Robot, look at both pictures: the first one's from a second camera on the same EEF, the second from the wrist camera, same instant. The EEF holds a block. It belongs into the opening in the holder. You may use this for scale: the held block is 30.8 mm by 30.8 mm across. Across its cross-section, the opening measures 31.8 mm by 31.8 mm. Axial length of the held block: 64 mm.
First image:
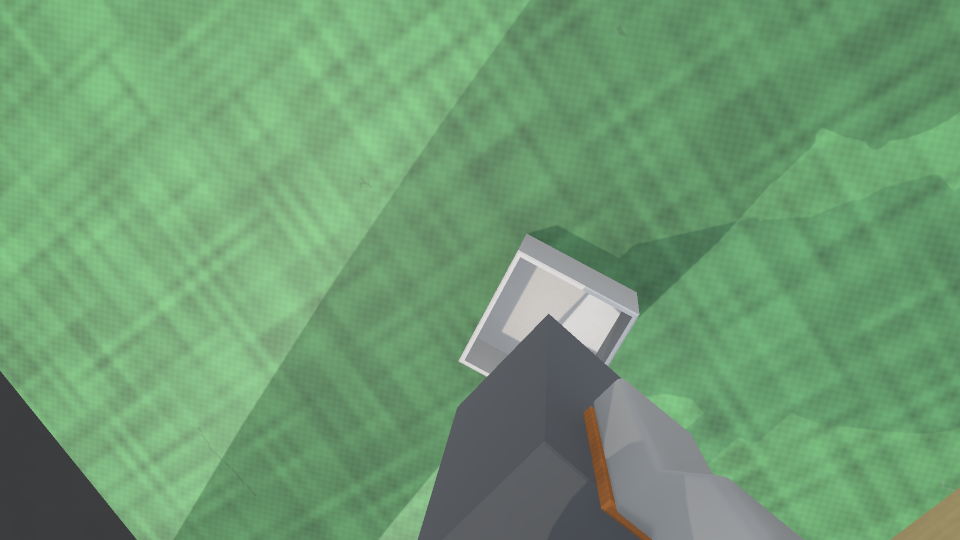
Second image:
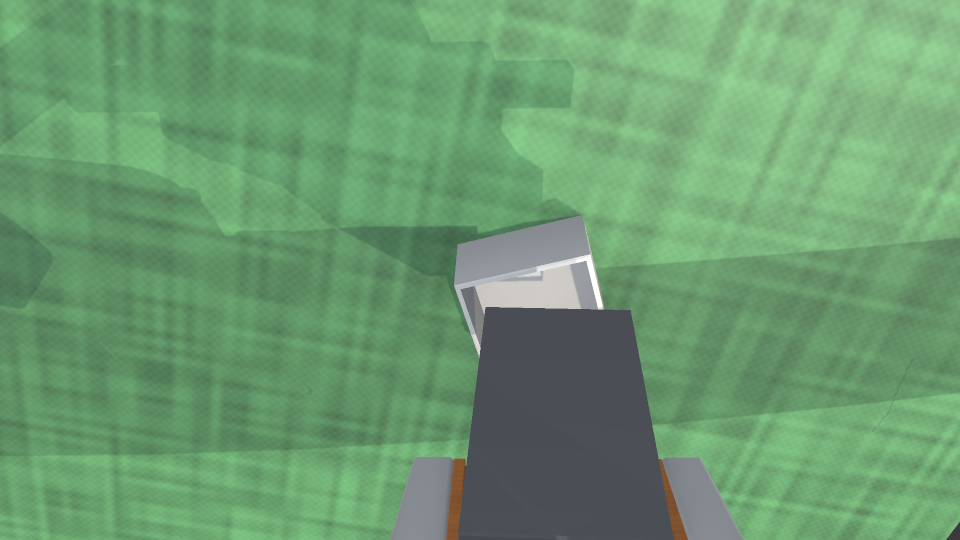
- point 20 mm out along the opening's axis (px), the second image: (541, 376)
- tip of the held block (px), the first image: (552, 404)
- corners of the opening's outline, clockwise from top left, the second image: (460, 289), (586, 260), (611, 362), (493, 386)
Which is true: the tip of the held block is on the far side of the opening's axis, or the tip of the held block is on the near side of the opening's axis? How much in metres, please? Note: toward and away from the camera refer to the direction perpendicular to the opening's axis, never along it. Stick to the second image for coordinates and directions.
0.0068 m to the near side
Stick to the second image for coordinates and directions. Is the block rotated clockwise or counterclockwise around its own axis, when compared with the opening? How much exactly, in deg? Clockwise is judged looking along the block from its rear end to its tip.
15 deg clockwise
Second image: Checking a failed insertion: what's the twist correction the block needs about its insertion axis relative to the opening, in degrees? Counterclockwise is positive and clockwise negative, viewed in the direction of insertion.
15°
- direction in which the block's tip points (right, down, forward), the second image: [0.07, -0.48, 0.88]
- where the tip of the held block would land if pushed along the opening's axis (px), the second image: (549, 303)
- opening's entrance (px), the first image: (546, 339)
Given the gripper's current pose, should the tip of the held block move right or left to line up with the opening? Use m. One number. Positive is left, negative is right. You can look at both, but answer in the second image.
+0.0034
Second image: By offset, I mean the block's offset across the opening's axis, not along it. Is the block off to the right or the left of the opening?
It's off to the right.
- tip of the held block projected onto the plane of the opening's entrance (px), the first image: (559, 364)
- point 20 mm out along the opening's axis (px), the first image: (539, 367)
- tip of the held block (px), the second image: (555, 366)
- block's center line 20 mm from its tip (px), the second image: (556, 425)
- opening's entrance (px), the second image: (537, 326)
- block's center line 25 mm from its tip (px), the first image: (551, 455)
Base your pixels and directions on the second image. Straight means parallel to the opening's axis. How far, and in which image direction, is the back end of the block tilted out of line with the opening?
2° to the left
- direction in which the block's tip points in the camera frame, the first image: [0.09, -0.24, 0.97]
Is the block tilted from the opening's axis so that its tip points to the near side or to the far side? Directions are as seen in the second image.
far side
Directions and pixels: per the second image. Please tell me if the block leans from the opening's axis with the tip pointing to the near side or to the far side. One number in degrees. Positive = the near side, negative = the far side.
-3
